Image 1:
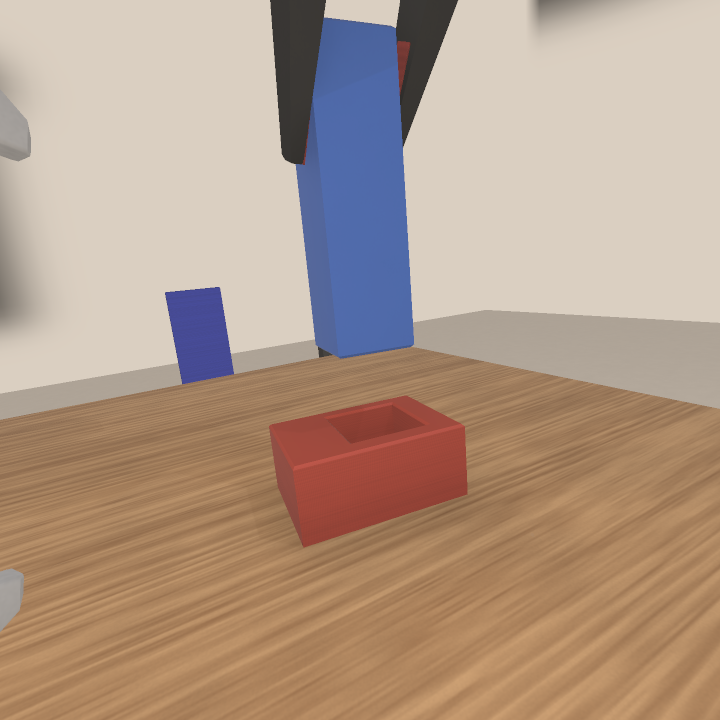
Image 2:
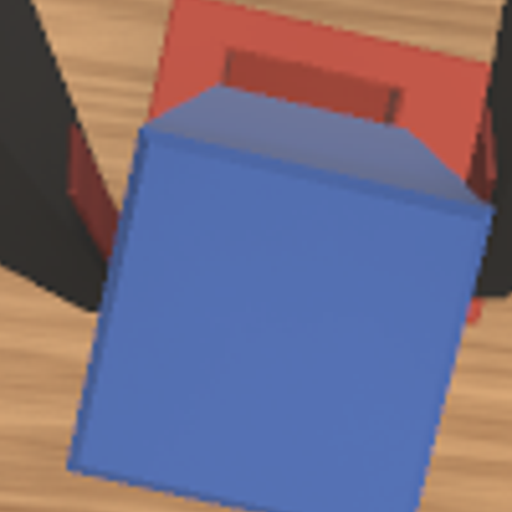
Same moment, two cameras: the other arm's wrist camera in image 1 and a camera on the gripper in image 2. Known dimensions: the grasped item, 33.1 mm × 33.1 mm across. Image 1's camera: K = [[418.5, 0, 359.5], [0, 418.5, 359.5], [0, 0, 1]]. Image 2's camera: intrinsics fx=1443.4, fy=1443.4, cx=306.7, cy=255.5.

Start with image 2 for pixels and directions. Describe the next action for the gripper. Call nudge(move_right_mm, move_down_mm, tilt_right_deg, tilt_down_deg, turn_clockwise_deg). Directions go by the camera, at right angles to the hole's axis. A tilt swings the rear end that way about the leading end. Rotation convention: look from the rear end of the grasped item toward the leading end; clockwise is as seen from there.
nudge(0.5, -4.5, 0, 0, 0)
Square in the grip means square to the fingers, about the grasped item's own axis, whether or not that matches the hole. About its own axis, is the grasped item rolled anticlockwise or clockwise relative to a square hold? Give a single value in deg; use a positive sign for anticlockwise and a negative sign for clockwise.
-15
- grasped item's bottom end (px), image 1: [362, 347]
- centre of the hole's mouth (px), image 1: [374, 420]
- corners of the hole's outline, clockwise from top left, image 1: [326, 417], [391, 402], [427, 423], [351, 442]
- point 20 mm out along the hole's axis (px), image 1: [370, 376]
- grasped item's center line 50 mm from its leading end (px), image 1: [352, 227]
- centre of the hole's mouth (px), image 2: [294, 157]
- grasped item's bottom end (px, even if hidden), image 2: [290, 201]
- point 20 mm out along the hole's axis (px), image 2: [293, 167]
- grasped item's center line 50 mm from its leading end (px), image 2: [286, 242]
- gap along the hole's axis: 32.5 mm
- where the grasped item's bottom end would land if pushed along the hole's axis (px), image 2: [291, 180]
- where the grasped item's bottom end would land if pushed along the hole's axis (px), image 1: [369, 417]
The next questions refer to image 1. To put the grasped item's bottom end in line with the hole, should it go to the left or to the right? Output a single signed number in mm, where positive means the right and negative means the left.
2.1
